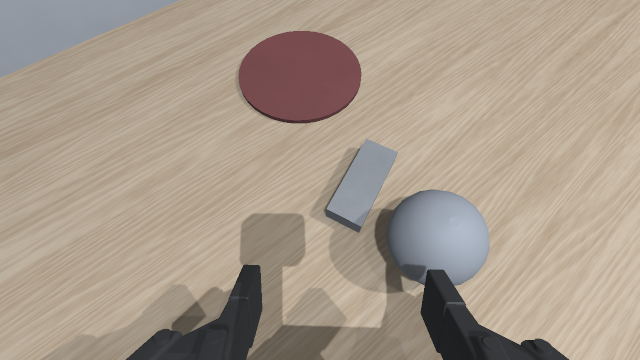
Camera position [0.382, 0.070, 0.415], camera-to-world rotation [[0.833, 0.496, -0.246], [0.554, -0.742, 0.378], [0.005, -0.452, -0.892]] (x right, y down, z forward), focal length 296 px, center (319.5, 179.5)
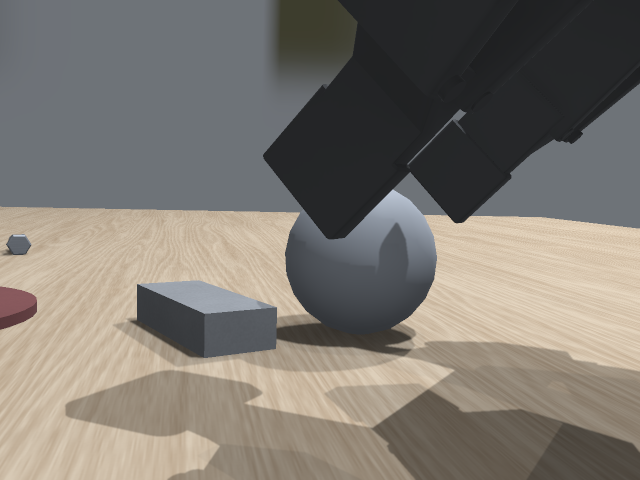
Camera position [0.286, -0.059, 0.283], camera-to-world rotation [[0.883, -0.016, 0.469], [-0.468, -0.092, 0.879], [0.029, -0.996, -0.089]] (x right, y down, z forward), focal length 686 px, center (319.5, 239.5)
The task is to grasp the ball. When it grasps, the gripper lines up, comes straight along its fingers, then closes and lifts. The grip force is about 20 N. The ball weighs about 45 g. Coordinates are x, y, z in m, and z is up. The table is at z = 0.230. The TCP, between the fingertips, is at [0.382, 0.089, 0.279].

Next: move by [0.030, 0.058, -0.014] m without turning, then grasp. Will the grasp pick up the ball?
Yes

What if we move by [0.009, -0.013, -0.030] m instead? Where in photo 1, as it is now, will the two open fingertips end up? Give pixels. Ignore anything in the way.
[270, 328] and [410, 331]

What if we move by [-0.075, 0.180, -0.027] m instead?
[333, 42] and [420, 44]

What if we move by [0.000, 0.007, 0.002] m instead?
[270, 274] and [431, 278]
